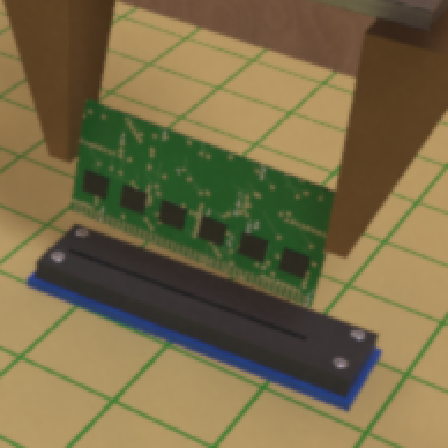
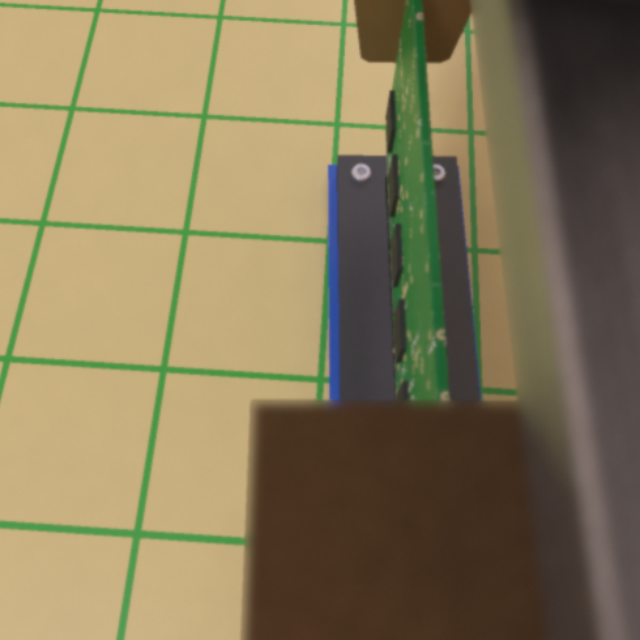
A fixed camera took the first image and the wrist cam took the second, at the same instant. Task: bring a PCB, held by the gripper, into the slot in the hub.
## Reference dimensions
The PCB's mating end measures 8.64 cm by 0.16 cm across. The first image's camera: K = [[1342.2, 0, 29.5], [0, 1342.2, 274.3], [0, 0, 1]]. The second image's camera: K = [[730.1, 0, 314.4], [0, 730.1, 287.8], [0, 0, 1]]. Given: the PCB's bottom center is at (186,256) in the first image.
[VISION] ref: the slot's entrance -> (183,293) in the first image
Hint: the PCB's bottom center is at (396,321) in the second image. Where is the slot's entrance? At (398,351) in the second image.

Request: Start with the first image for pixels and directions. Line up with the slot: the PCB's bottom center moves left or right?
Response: right
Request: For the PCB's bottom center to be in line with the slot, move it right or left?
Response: right
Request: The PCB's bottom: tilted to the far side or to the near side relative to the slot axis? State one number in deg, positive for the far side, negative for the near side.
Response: 1
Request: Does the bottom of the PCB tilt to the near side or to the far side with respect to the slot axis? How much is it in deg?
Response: far side, 1°
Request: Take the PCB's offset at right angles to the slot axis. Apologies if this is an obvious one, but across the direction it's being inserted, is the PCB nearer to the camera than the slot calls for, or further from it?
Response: nearer
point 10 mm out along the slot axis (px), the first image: (187,268)
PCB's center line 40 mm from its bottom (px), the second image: (428,223)
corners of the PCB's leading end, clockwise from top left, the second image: (385,138), (392,138), (411,551), (402,551)
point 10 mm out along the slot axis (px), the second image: (404,333)
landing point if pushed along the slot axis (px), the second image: (388,351)
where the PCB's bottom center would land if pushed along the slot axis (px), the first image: (180,296)
